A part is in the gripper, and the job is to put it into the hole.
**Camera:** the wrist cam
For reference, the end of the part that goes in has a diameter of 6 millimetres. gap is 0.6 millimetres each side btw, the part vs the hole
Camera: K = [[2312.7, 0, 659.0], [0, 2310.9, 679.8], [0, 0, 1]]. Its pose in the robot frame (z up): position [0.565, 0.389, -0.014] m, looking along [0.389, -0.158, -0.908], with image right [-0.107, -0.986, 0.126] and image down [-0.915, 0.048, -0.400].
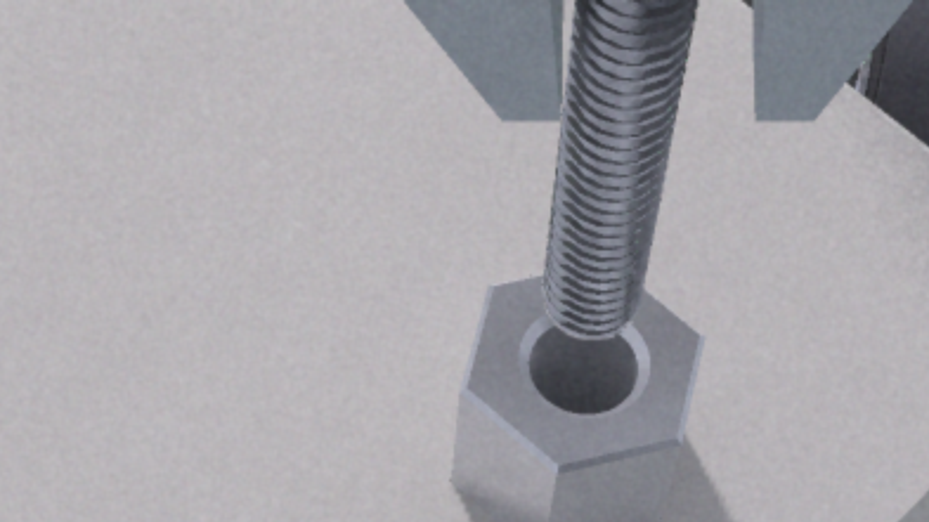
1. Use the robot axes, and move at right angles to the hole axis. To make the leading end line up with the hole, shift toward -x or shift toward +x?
+x
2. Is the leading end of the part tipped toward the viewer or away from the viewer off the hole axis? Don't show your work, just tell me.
away
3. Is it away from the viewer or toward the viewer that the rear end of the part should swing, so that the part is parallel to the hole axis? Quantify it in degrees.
5° away
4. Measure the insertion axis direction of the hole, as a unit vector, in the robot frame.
[0.00, 0.00, -1.00]
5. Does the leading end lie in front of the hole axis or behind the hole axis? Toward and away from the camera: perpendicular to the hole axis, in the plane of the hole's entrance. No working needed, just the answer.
in front
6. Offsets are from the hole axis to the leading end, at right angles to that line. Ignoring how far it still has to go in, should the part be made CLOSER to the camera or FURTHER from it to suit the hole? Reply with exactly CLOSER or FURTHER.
FURTHER
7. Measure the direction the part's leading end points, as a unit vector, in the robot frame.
[0.08, -0.03, -1.00]
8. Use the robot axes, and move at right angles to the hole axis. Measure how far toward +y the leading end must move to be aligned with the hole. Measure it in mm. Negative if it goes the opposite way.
-1
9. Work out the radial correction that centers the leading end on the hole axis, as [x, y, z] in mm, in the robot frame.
[2.7, -1.0, 0.0]
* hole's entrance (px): (584, 361)
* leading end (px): (591, 298)
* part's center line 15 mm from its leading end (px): (611, 165)
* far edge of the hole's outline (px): (593, 315)
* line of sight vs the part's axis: 28°
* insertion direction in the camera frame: [-0.13, 0.40, 0.91]
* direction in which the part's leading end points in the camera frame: [-0.10, 0.32, 0.94]
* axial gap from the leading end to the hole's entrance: 12 mm
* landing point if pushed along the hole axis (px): (573, 397)
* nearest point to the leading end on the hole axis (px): (603, 260)
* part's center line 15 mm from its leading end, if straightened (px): (618, 145)
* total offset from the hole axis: 3 mm
